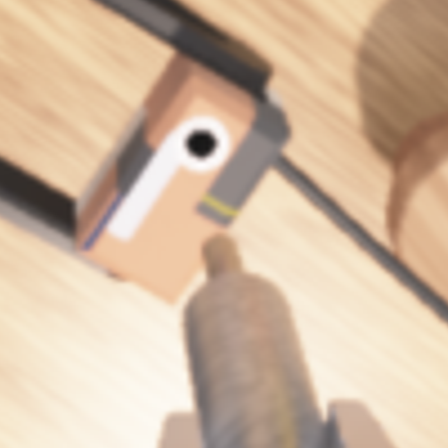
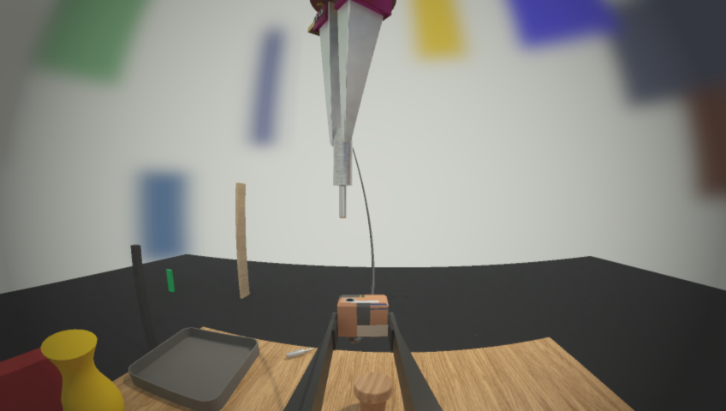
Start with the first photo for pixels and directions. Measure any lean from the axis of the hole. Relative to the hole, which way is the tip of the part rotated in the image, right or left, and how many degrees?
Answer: Left, 2 degrees

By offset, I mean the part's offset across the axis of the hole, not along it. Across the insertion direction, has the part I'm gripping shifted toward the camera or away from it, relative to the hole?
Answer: It has shifted toward the camera.

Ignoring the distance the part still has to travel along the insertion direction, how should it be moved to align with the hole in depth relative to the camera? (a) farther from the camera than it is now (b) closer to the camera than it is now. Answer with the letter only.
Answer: a

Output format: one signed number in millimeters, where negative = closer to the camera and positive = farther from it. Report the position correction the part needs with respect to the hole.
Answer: 4.5
